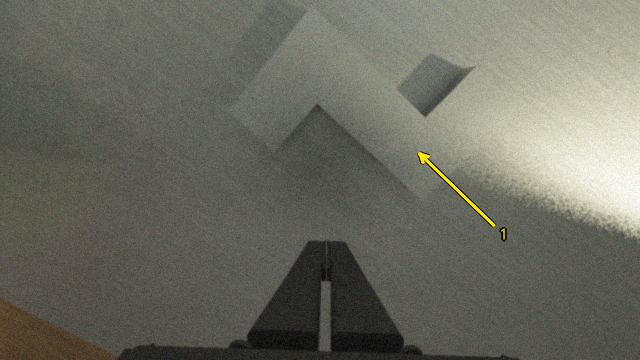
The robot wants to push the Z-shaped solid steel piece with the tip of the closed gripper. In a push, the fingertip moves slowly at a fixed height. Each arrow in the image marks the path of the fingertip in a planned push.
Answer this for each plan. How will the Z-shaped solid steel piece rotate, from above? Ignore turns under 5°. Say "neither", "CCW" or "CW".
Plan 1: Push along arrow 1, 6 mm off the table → neither
